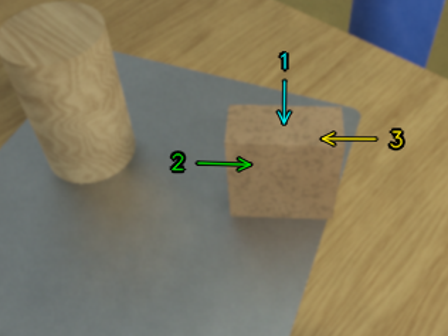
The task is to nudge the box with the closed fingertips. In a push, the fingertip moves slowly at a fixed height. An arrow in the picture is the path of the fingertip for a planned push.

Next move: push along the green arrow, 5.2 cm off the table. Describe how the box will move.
It slides, and turns counterclockwise by about 10° (seen from above).

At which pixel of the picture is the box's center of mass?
(283, 164)

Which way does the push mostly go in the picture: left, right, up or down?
right

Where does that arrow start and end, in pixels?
From (197, 163) to (249, 164)
